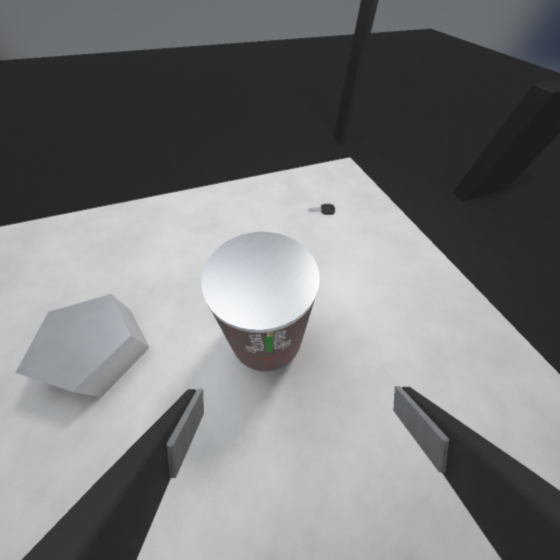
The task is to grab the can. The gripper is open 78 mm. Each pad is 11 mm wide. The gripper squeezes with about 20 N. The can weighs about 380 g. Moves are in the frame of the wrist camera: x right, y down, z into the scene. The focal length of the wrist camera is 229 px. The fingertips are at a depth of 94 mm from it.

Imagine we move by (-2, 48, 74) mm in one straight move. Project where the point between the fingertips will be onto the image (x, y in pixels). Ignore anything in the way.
(288, 412)

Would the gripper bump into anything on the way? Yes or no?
No
